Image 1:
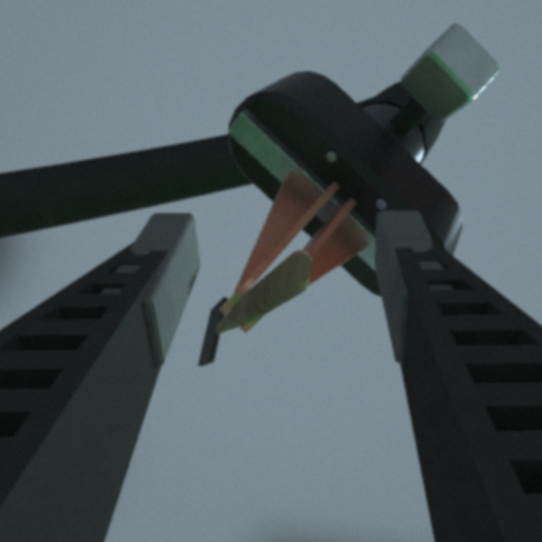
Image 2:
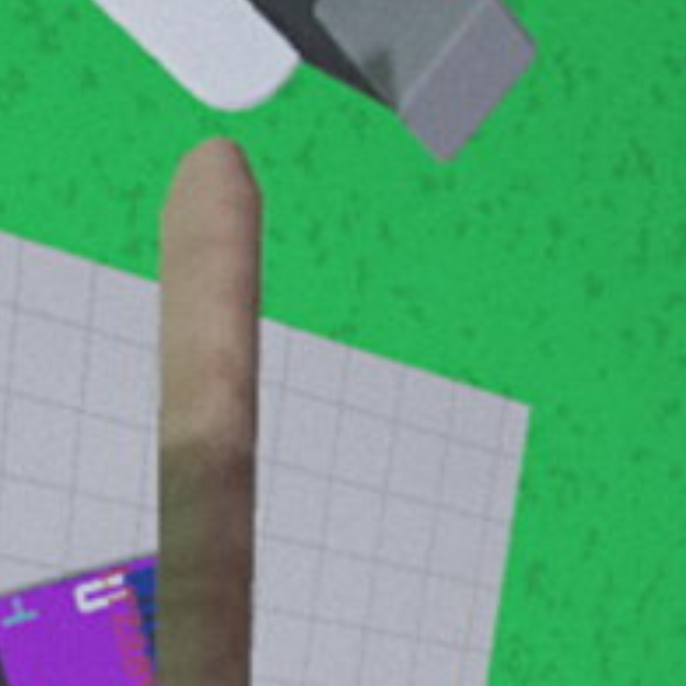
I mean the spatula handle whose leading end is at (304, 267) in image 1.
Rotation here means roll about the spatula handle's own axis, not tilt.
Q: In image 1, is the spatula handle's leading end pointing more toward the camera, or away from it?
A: toward
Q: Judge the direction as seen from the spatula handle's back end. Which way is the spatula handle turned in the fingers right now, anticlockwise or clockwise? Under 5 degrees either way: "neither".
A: clockwise
